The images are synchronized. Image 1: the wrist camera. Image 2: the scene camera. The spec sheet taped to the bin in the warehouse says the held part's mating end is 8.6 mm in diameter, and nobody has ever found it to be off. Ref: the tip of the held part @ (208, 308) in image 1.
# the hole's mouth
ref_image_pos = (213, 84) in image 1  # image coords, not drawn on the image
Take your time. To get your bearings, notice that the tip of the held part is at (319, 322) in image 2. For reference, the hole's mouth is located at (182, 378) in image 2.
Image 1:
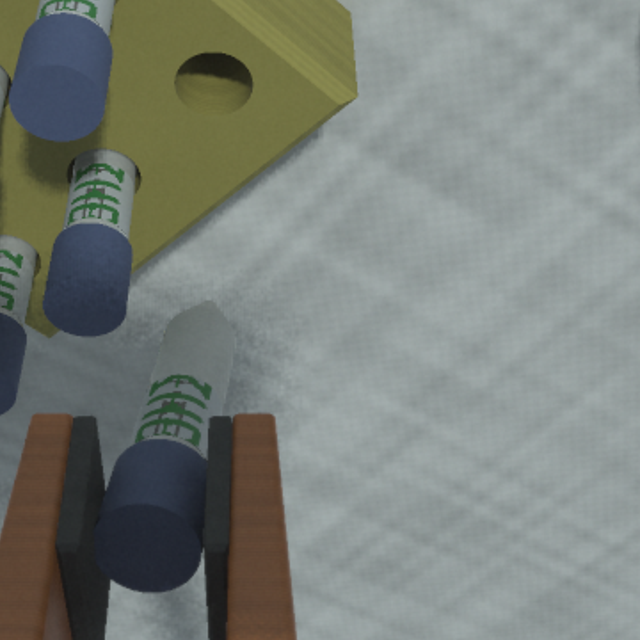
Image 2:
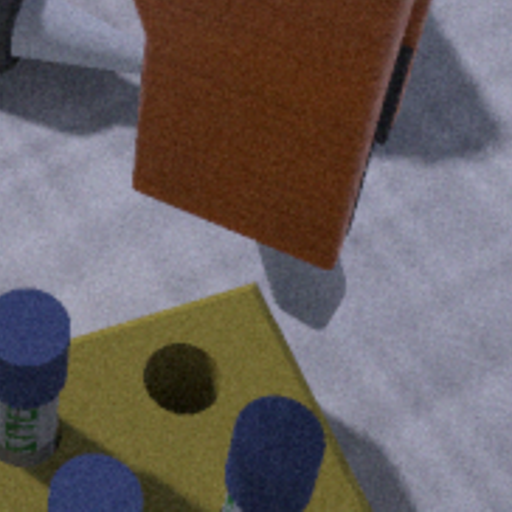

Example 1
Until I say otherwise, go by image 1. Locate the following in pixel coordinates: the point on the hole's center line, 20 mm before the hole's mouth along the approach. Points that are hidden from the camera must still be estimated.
(208, 183)

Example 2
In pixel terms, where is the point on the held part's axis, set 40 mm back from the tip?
(155, 514)

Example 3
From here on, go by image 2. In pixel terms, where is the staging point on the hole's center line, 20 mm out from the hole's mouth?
(196, 297)

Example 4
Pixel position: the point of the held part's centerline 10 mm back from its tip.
(305, 275)

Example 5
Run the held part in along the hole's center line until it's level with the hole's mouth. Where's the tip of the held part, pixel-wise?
(291, 428)

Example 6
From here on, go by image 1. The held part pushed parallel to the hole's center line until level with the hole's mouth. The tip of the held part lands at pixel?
(215, 173)

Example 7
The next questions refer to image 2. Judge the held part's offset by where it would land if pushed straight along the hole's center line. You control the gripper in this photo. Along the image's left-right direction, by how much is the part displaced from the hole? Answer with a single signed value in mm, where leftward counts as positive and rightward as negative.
-14.8 mm

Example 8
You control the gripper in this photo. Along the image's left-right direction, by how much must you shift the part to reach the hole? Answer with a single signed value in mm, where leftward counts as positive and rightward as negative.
+14.8 mm

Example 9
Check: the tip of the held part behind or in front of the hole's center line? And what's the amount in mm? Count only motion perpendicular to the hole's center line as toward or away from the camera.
in front, 2.8 mm

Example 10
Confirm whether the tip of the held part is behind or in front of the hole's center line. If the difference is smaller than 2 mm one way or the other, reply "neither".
in front

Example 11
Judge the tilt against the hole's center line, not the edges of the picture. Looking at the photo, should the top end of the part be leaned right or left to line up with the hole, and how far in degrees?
Right, 16°

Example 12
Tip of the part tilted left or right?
Right
